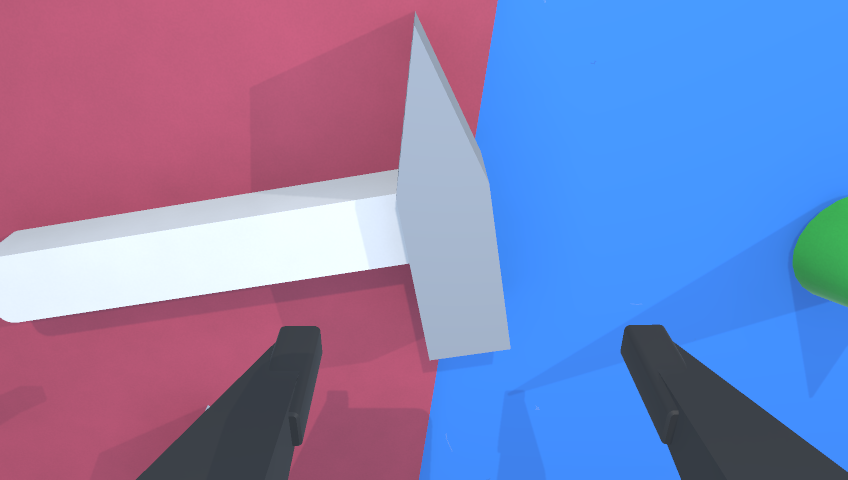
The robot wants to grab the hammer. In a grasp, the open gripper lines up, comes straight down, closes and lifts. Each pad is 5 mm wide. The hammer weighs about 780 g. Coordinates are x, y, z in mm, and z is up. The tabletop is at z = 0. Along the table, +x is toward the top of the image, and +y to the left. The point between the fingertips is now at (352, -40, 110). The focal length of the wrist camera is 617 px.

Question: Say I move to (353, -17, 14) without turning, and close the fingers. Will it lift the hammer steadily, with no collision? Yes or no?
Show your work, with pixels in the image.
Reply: Open fingertips: (294, 173) and (478, 173)
Their height above the table: 14 mm
Way in: a finger hits the hammer at (485, 182).
Answer: No

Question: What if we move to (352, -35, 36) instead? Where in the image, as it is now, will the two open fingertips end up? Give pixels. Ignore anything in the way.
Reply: (338, 201) and (540, 200)

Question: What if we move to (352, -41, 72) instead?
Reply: (343, 255) and (583, 254)
